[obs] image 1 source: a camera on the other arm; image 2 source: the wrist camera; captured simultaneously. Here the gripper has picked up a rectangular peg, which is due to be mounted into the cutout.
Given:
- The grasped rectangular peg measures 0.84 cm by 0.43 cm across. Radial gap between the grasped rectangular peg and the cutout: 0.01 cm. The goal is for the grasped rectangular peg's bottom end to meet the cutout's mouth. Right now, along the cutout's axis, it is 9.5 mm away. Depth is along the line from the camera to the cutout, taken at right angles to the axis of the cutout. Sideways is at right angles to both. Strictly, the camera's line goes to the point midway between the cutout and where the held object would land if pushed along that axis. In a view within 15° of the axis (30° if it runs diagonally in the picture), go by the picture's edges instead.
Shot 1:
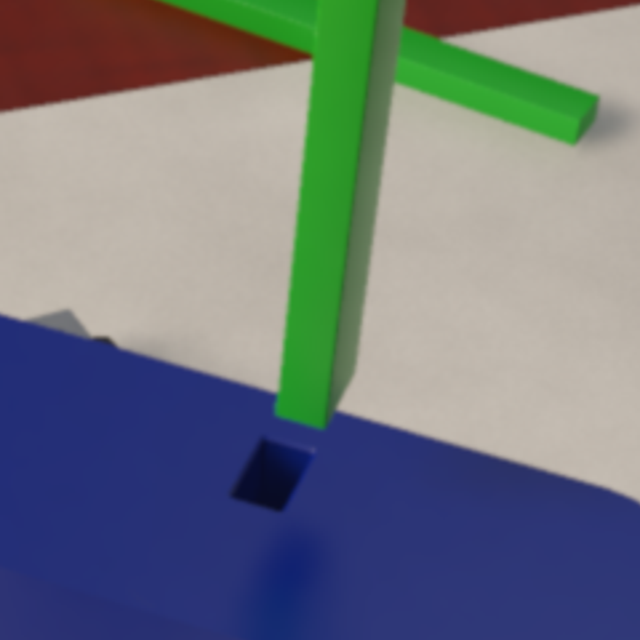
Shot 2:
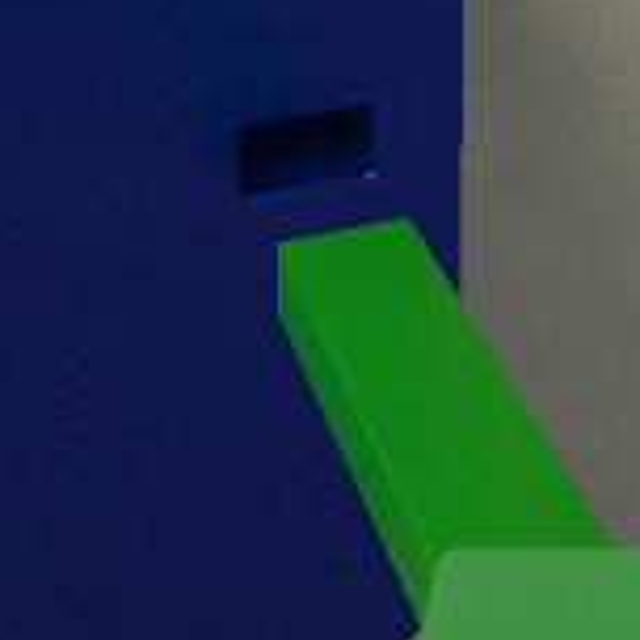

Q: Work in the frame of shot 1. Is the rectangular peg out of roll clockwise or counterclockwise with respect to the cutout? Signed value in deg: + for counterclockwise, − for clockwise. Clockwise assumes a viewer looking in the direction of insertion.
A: 0
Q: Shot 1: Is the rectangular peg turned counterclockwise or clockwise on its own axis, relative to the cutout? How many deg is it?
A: 0°
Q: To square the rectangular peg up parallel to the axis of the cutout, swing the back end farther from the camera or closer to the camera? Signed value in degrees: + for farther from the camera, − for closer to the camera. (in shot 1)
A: 0
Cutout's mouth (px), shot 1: (273, 473)
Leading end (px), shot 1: (316, 393)
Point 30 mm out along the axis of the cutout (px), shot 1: (305, 167)
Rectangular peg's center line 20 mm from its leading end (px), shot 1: (341, 182)
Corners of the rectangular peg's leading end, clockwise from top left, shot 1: (307, 357), (356, 371), (325, 429), (274, 415)
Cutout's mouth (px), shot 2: (308, 152)
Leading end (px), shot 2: (344, 265)
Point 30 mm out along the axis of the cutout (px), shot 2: (441, 388)
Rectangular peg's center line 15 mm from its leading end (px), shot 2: (412, 390)
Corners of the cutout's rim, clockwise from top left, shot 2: (243, 129), (373, 106), (373, 175), (242, 200)
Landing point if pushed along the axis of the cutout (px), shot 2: (308, 197)
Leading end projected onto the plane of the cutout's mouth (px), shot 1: (305, 482)
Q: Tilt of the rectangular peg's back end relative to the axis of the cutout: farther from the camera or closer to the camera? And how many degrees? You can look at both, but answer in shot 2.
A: 0°
